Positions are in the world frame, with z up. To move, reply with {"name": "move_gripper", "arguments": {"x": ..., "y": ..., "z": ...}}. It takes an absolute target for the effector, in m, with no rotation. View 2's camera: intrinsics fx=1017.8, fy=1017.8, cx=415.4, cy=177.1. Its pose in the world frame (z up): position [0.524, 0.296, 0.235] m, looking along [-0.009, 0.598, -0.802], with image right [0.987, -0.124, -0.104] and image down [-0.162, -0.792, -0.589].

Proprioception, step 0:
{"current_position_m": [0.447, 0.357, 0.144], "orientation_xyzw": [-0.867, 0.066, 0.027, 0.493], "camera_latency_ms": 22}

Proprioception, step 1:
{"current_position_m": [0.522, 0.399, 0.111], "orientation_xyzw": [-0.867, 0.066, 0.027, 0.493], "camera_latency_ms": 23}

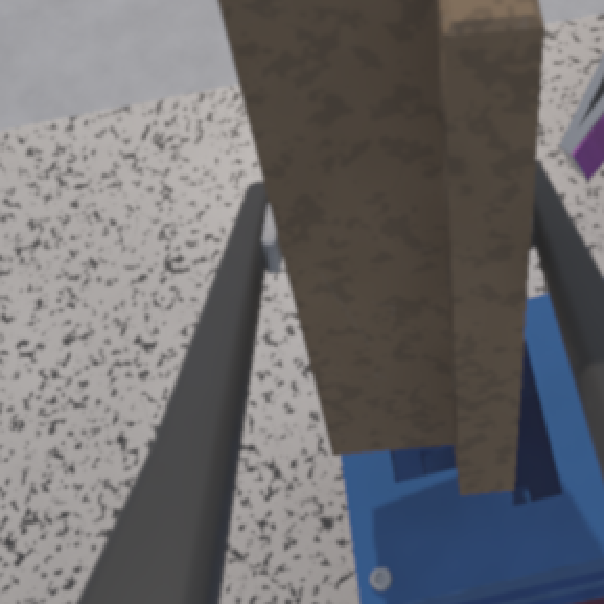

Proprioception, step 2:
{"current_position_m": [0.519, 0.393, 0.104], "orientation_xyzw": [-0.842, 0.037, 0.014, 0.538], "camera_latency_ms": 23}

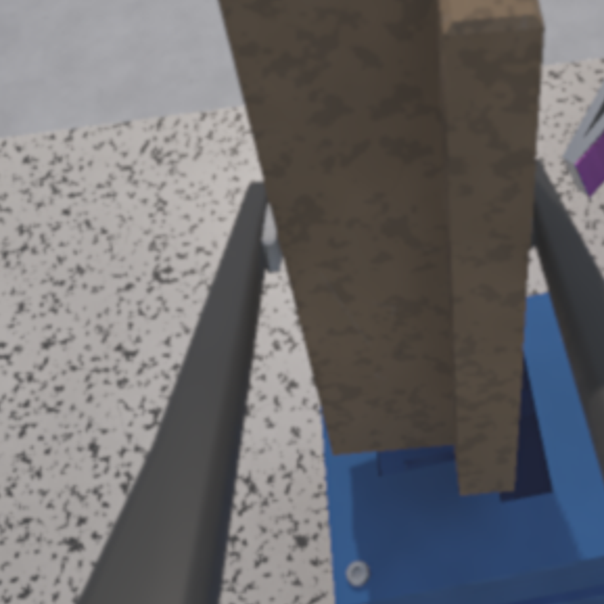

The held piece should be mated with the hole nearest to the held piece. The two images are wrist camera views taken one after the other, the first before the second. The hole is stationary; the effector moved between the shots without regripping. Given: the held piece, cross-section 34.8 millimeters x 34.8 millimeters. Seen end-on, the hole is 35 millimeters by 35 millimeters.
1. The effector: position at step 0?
[0.447, 0.357, 0.144]
